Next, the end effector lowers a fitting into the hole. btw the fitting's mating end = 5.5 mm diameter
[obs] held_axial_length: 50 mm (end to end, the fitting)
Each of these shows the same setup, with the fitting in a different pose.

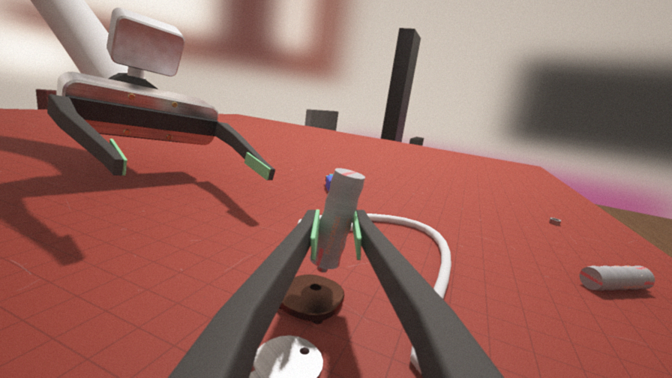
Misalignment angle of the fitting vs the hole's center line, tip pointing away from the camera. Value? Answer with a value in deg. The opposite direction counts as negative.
0

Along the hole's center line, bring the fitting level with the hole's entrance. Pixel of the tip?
(319, 285)

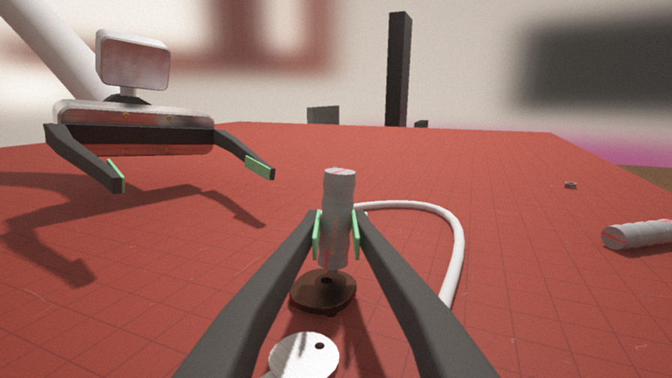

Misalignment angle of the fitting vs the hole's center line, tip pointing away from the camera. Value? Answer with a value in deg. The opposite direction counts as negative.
-2

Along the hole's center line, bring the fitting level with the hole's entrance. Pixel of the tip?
(332, 276)

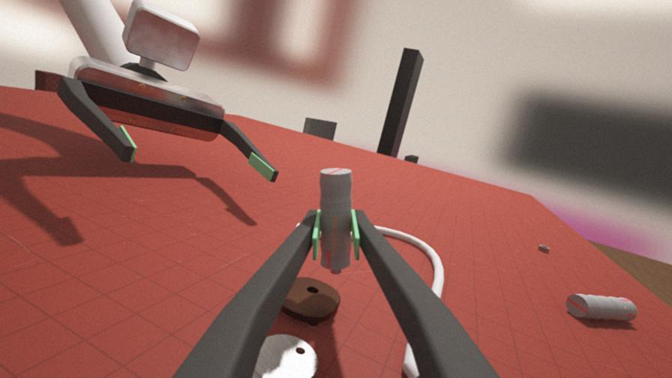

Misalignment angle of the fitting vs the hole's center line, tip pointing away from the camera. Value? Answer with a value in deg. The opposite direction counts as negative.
2

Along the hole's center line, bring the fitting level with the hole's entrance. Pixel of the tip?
(330, 293)
